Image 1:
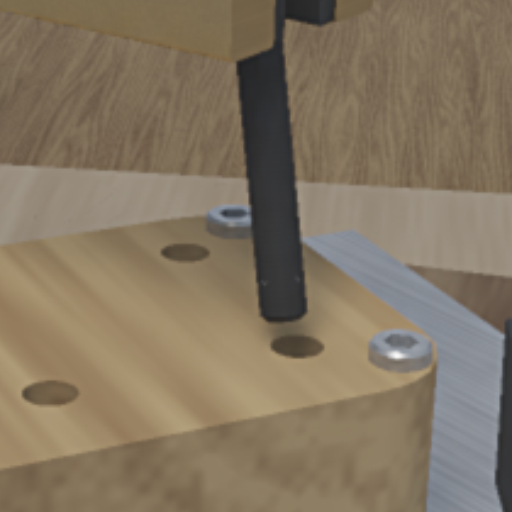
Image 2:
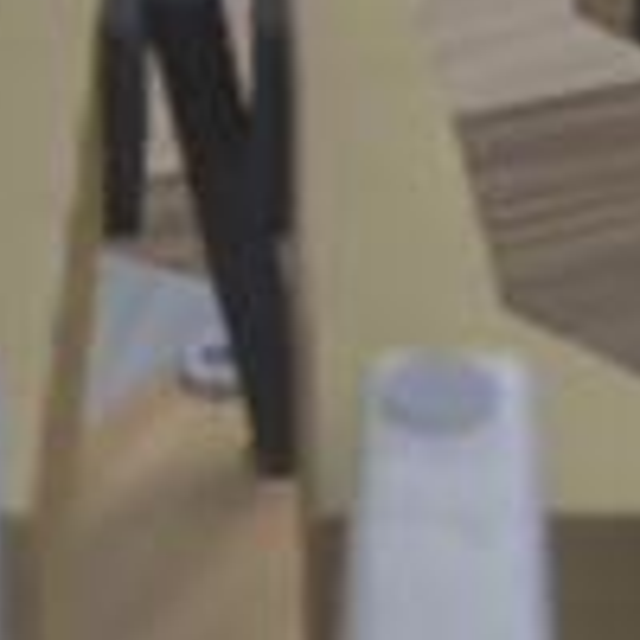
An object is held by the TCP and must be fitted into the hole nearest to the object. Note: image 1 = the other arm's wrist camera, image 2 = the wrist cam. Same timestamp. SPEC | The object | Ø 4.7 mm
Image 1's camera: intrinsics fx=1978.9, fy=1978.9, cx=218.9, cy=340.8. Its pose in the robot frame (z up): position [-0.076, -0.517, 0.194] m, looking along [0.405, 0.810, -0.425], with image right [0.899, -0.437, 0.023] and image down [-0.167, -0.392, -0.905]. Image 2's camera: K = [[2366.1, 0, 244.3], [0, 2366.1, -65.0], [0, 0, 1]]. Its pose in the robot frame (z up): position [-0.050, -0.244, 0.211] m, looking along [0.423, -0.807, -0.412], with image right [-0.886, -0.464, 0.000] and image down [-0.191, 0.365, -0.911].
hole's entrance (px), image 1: (297, 346)
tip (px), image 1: (284, 319)
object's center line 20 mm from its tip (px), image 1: (265, 115)
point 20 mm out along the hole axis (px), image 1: (305, 154)
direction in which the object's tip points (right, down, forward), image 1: [0.10, 0.98, 0.15]
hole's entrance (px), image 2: (278, 456)
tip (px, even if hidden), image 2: (285, 436)
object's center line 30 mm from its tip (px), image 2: (211, 123)
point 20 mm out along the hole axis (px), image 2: (280, 205)
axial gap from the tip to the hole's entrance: 2.7 mm
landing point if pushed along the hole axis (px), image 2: (285, 468)
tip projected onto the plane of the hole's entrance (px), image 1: (283, 344)
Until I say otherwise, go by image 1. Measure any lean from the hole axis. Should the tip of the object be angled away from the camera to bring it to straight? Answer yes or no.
yes
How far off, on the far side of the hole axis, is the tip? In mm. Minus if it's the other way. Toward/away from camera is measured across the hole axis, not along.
0.3
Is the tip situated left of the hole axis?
yes
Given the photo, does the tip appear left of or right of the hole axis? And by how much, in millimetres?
left, 1.3 mm
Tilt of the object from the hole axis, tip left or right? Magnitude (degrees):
right, 7.6°
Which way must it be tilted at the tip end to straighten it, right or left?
left
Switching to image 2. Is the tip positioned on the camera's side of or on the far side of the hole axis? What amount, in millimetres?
camera's side, 1.3 mm
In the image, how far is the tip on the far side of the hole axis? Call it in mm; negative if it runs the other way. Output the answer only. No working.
-1.3
